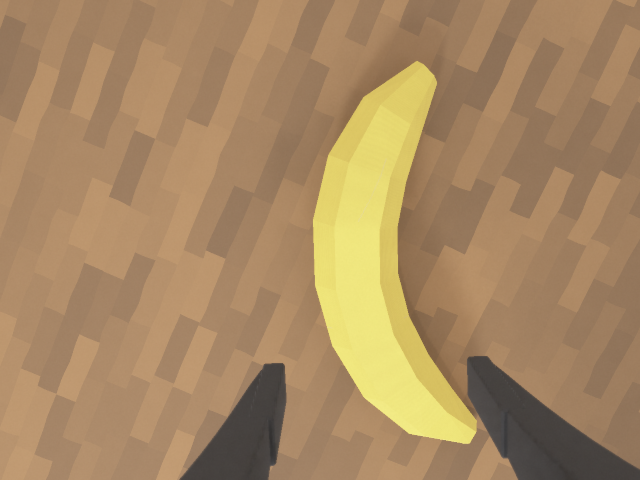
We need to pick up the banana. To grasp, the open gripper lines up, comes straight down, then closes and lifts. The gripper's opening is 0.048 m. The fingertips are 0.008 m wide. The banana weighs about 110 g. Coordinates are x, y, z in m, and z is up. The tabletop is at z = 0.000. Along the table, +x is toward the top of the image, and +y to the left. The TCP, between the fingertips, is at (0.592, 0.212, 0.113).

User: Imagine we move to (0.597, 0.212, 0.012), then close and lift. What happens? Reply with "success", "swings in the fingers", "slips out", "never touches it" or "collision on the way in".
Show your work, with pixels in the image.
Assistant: Open fingertips: (301, 278) and (413, 274)
Their height above the table: 0.012 m
Way in: clear.
The fingers overlap it by 0.019 m from their tips.
Width at the pads: 0.036 m
Once gripped, the pads press on it about 5° from head-on.
Weight: about 110 g
Center of mass: (379, 275), 0.010 m horizontally from the middle of where it's gripped
The pads can hold that.
Answer: success
